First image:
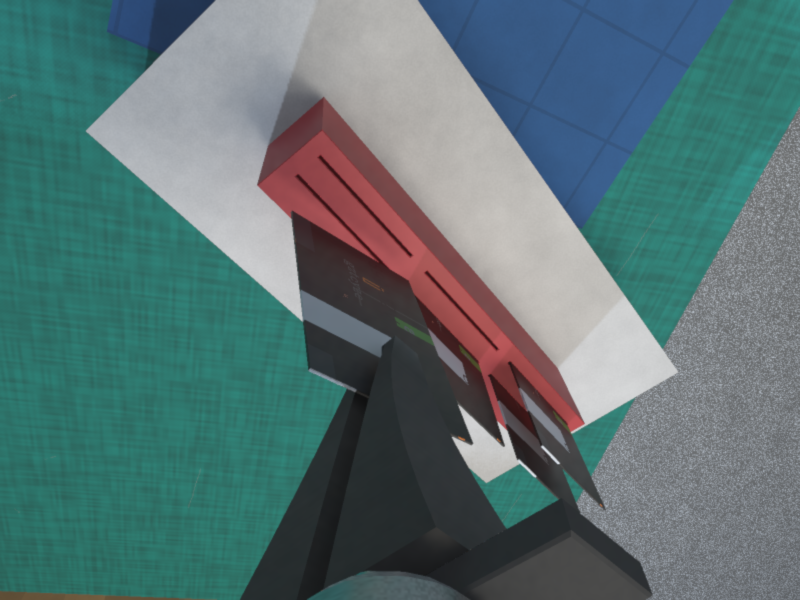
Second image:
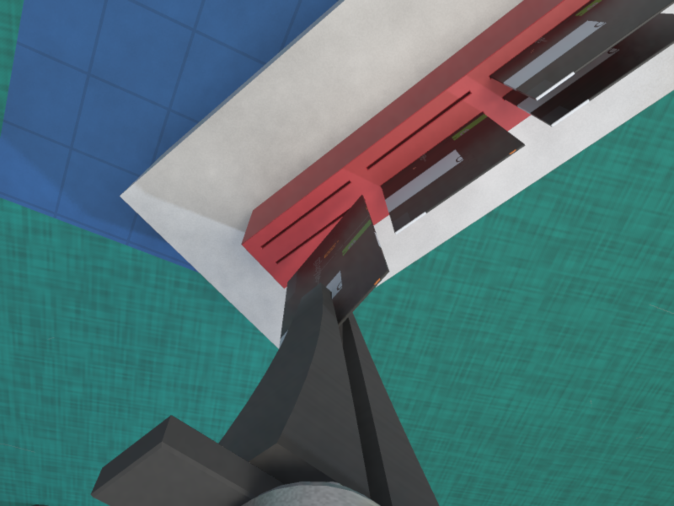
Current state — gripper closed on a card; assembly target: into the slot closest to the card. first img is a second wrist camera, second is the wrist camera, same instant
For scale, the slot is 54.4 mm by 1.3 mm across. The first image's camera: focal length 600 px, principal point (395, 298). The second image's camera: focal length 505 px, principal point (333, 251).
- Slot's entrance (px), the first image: (346, 226)
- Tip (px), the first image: (352, 248)
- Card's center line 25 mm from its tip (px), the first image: (362, 283)
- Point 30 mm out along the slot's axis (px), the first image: (347, 264)
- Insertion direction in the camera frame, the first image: [-0.09, -0.54, 0.84]
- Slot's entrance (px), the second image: (318, 232)
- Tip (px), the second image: (324, 240)
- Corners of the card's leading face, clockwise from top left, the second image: (359, 196), (361, 197), (290, 280), (289, 279)
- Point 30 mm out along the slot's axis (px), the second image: (318, 261)
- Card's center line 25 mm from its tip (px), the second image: (325, 260)
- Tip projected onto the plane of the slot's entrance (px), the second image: (324, 228)
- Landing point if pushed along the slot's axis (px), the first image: (352, 232)
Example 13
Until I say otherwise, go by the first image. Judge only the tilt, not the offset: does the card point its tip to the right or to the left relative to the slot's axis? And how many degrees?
Left, 6.0°
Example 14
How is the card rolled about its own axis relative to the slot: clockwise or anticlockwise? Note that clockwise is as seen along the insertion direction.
Anticlockwise
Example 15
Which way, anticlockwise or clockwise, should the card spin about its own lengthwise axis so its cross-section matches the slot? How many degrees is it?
Clockwise, 12.6°
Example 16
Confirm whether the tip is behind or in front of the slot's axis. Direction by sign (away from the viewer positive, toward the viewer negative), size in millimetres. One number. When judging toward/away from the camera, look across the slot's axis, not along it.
3
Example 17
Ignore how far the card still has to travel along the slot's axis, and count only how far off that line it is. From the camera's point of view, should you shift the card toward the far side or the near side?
The near side
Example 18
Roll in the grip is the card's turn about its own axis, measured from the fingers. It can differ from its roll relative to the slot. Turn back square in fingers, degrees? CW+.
+6.6°
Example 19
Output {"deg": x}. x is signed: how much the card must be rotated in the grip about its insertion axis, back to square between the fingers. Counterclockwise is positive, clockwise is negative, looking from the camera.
{"deg": -6.6}
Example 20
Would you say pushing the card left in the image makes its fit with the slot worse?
No
